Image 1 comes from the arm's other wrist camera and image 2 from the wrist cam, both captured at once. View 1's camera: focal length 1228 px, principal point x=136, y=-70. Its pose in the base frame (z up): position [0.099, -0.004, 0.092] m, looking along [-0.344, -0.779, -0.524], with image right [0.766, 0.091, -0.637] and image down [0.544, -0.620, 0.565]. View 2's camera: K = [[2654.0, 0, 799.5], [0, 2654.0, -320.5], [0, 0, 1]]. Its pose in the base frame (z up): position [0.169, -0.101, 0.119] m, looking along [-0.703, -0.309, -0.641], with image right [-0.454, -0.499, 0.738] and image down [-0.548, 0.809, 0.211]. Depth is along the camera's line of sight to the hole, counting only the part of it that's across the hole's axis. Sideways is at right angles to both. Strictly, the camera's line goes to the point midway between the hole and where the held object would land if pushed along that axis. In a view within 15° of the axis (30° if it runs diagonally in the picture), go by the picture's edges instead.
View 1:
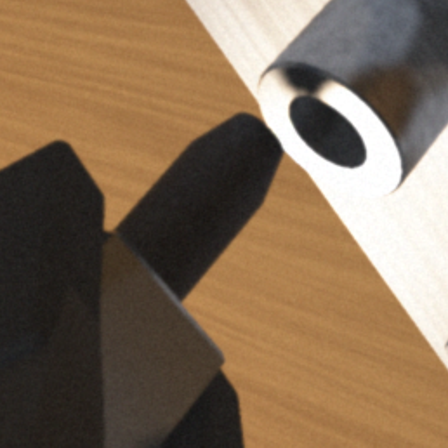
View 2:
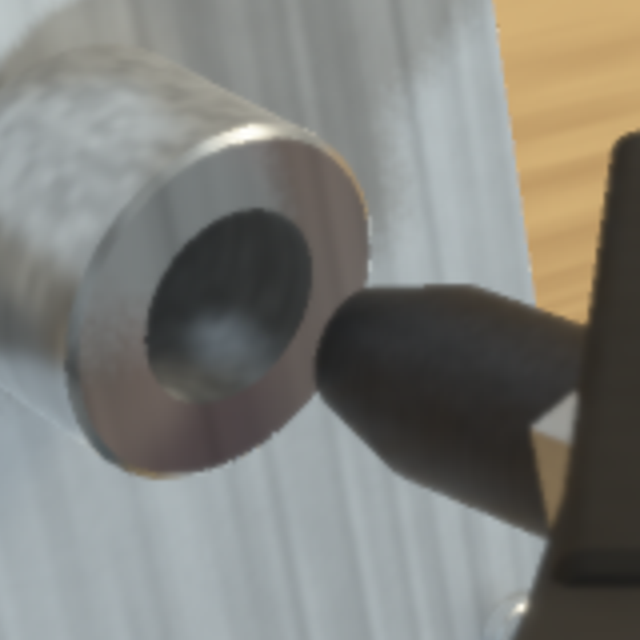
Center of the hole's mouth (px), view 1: x=326, y=132
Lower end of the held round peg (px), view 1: x=259, y=134
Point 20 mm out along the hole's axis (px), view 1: x=194, y=288
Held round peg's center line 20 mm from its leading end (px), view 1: x=120, y=296
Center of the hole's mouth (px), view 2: x=230, y=305
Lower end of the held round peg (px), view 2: x=362, y=349
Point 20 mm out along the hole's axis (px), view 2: x=538, y=491
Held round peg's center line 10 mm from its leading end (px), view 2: x=525, y=414
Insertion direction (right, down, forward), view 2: [-0.74, -0.21, 0.64]
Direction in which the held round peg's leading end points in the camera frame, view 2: [-0.79, -0.12, 0.60]
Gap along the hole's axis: 3.6 mm
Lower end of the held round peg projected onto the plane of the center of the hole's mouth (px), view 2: x=312, y=320
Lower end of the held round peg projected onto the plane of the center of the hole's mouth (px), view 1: x=282, y=109
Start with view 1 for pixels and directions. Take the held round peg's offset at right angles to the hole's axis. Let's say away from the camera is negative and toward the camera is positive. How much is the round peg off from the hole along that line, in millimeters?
-2.2 mm
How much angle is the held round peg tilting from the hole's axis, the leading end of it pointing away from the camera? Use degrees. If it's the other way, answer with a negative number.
-6
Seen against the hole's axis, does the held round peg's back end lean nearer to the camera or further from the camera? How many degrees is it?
Further, 6 degrees
